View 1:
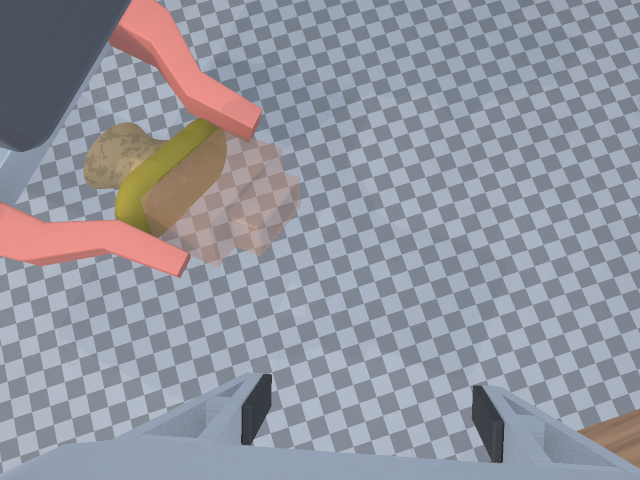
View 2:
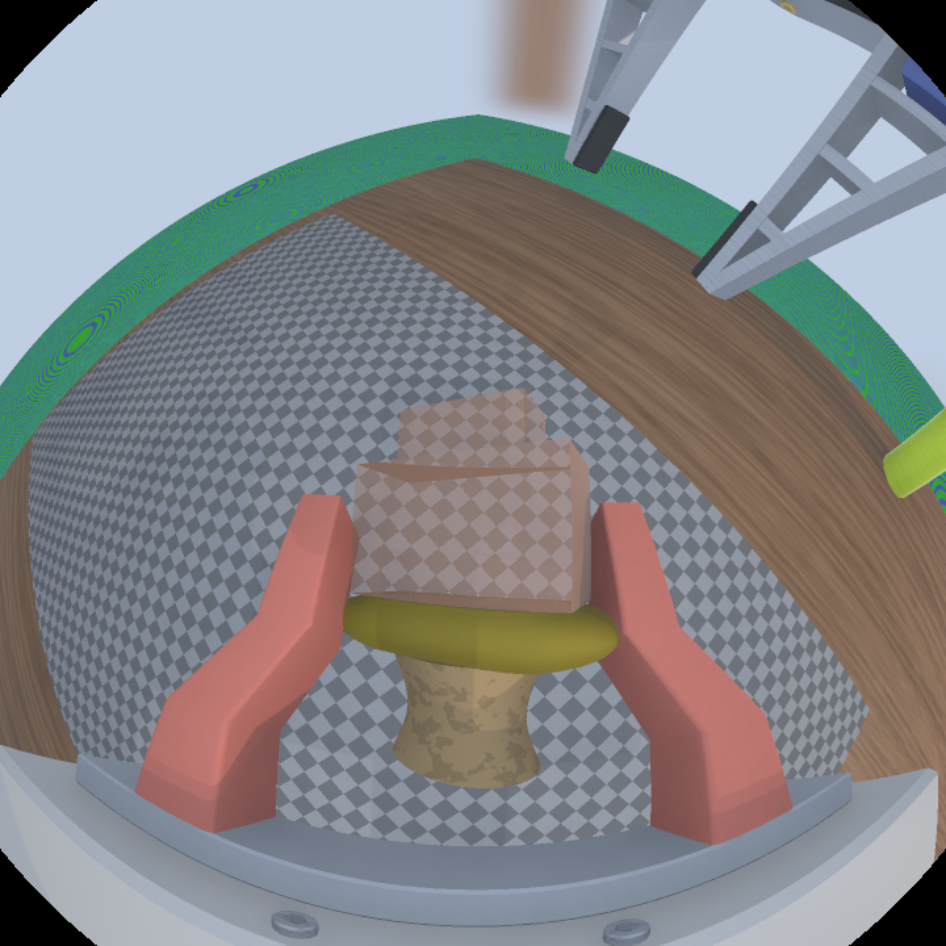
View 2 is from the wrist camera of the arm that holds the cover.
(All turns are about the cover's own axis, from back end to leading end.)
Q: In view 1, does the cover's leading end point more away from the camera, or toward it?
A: Toward
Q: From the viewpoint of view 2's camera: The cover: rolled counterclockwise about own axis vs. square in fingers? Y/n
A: Yes
